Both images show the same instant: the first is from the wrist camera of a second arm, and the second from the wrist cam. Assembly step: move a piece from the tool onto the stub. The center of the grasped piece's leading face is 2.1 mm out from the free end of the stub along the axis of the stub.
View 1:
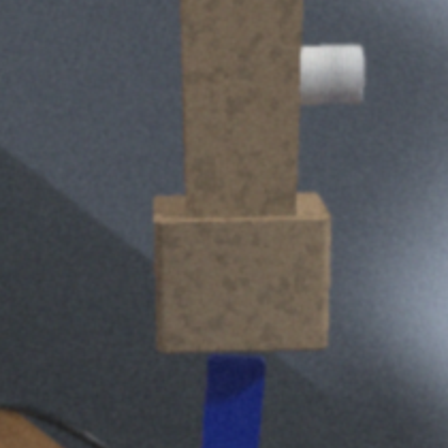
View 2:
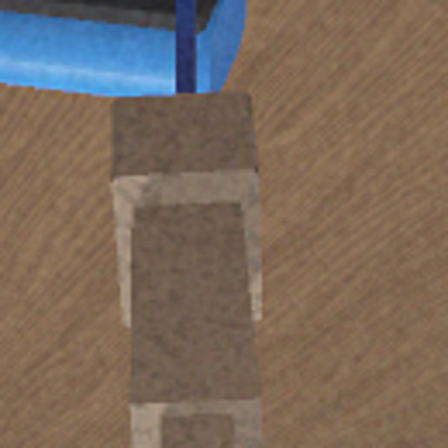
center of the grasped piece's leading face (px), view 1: (238, 334)
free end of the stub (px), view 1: (237, 356)
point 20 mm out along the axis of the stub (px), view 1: (255, 135)
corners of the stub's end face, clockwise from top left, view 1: (208, 351), (264, 354), (266, 360), (208, 357)
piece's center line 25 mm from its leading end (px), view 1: (239, 48)
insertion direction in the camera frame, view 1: [-0.05, 0.92, 0.39]
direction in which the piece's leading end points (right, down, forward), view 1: [0.02, 0.94, 0.35]
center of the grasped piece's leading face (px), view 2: (185, 167)
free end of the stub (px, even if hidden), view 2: (185, 152)
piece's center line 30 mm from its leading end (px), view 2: (196, 404)
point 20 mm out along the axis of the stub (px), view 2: (183, 314)
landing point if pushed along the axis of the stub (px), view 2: (185, 151)
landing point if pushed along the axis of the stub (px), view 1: (236, 356)
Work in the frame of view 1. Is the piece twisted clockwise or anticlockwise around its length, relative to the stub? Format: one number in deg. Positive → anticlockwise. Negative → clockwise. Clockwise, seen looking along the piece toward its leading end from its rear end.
0
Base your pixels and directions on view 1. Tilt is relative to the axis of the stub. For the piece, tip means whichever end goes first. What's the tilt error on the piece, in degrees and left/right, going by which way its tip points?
4° right
